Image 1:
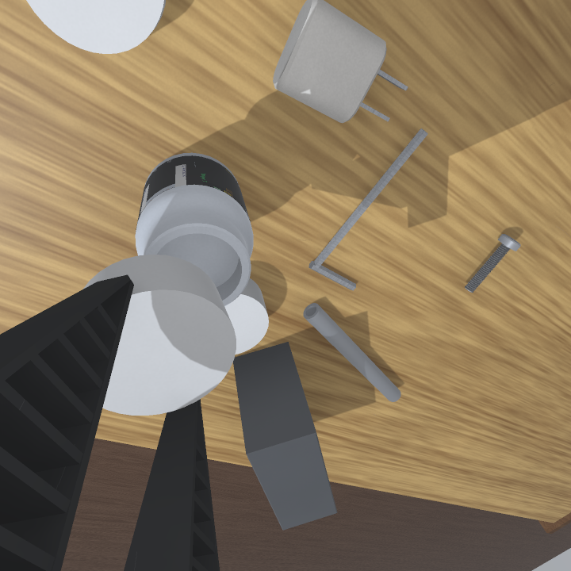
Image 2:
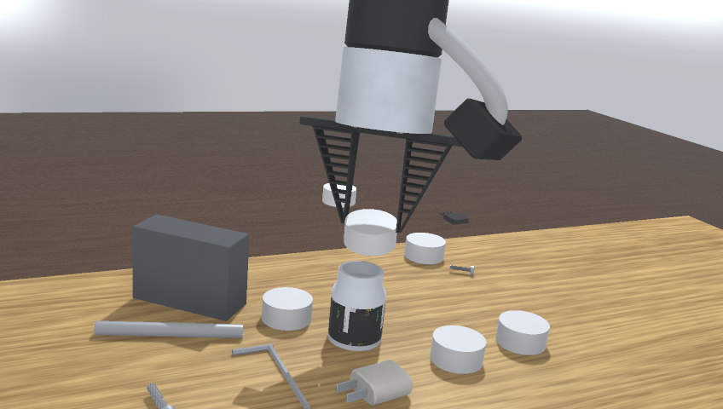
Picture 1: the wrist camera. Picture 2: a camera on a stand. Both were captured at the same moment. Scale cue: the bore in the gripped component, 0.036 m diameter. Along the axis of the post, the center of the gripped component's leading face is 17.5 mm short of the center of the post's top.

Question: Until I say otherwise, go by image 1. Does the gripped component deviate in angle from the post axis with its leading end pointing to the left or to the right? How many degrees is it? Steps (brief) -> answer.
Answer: Leading end at (152, 316)
10 mm back along its center line: (155, 337)
If it were straight, that would be at (150, 339)
The difference has a component of 5.4 px to the right
At about 3.89 px/mm, that's 5.4 / 3.89 = 1.4 mm
Its back end leans asin(1.4 / 10) = 8° that way, so its leading end points to the left
=> Left, 8°
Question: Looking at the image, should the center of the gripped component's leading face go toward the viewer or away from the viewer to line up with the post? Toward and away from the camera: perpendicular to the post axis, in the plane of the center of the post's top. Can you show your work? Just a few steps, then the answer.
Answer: Image 1: leading end at (152, 316), post at (198, 272)
Image 2: leading end at (369, 242), post at (361, 269)
Let g be the gap along the axis, d the offset away from image 1's camera, and s the offset to the right in image 1
s ≈ -13.4 mm
In image 1 it looks 12.0 mm out along the axis: 0.55 g + 0.83 d + 0.08 s = 12.0
In image 2 it looks 21.3 mm out along the axis: 0.92 g + 0.24 d - 0.32 s = 21.3
Solving: g = 17.4 mm, d = 4.2 mm
=> Toward
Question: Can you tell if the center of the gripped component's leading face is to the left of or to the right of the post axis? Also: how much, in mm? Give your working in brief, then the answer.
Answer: Leading end at (152, 316), post at (198, 272)
Gap along the axis ≈ 17.5 mm
Pushed straight on, it lands at (155, 282)
Its miss has a component of 42.5 px to the left
Scale that way ≈ 3.18 px/mm
Offset = 42.5 / 3.18 = 13.4 mm
=> Left, 13.4 mm
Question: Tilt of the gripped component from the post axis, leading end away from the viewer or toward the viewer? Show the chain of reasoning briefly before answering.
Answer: If it were straight, the gripped component would be seen about 39° from end-on
It's seen about 35° from end-on
Its back end leans 39 - 35 = 4° toward the viewer, so its leading end points away from the viewer
=> Away
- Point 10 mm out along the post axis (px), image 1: (199, 290)
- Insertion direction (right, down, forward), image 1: [-0.21, -0.57, 0.80]
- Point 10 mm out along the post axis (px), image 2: (362, 257)
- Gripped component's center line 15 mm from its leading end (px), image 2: (371, 225)
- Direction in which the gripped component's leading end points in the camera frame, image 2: [-0.06, 0.89, 0.46]
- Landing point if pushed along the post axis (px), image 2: (367, 263)
